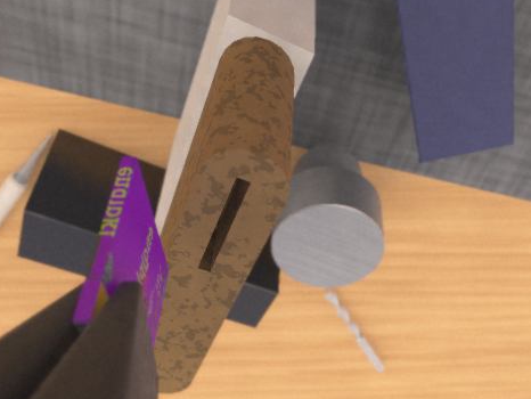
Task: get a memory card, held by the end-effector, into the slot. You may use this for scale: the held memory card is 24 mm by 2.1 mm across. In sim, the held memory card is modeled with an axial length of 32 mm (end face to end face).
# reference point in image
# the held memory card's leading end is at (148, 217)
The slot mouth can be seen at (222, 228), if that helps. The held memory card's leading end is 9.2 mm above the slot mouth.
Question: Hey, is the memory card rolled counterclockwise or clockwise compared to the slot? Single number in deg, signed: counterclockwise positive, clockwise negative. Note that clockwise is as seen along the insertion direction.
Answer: 25
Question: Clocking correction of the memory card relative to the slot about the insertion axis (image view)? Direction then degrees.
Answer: CW 25 deg
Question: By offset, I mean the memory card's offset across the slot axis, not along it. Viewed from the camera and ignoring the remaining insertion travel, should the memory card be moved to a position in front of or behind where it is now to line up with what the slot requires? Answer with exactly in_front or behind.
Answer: behind
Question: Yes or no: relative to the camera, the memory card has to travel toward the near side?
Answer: No
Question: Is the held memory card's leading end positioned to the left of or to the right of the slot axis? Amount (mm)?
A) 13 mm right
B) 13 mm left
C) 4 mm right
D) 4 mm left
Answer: B
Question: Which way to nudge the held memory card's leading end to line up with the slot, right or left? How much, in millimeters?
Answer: 13 mm right
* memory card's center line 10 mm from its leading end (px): (137, 261)
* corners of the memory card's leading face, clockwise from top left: (122, 156), (136, 156), (169, 268), (157, 268)
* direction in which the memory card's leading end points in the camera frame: [-0.01, -0.80, 0.59]
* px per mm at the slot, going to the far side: 4.0
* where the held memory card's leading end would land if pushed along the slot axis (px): (156, 182)
